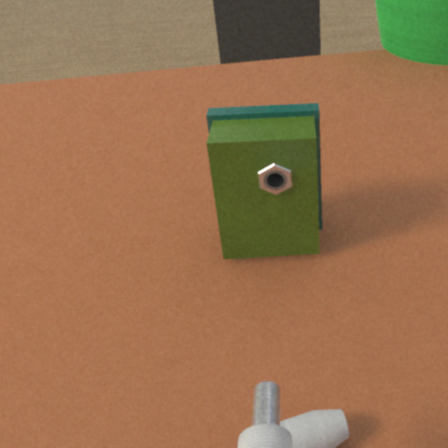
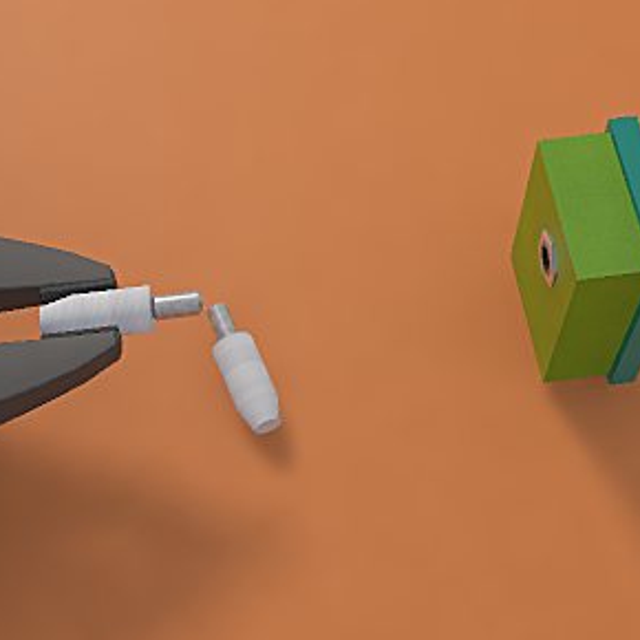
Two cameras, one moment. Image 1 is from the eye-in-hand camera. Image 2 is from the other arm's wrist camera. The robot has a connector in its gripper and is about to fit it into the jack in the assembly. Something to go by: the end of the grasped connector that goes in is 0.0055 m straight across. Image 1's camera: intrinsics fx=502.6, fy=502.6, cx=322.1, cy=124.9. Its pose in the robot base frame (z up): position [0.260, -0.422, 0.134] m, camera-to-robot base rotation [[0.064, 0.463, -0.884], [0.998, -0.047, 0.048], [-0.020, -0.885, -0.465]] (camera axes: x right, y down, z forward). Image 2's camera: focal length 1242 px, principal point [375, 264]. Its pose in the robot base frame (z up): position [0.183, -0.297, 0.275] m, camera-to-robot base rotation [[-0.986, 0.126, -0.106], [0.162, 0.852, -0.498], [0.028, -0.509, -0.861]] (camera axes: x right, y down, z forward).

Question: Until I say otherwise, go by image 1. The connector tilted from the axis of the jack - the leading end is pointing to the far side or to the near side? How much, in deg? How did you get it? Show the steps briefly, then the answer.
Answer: If it were straight, the connector would be seen about 55° from end-on
It's seen about 55° from end-on
Its tail end leans 55 - 55 = 0°
Answer: 0°
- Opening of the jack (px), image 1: [275, 180]
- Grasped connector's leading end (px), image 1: [267, 386]
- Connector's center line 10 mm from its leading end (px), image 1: [265, 434]
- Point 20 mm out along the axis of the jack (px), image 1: [274, 216]
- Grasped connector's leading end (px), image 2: [202, 302]
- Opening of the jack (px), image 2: [545, 258]
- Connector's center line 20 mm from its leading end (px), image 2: [110, 314]
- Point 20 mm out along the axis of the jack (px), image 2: [458, 270]
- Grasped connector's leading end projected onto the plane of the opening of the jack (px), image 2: [545, 258]
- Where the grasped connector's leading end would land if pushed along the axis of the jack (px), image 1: [274, 180]

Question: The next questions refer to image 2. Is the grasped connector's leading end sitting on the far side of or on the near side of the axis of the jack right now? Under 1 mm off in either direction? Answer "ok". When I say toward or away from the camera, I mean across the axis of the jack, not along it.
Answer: ok

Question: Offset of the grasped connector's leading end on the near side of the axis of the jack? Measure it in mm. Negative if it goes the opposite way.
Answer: -0.1
